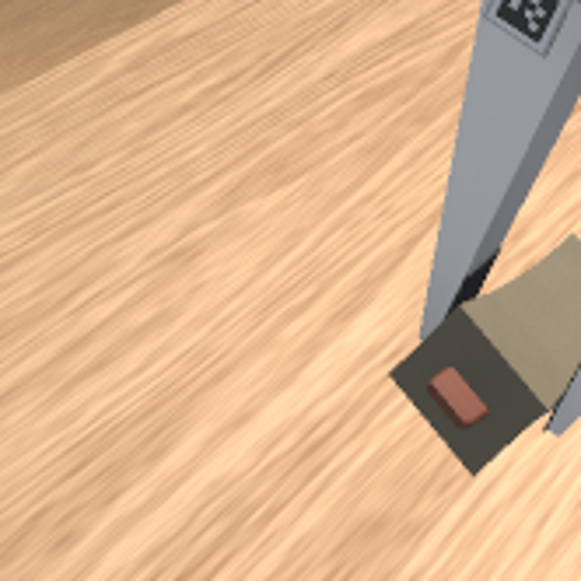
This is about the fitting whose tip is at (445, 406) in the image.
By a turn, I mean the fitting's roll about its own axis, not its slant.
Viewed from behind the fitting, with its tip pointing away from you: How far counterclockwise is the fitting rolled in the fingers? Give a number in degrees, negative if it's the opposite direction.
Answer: 15
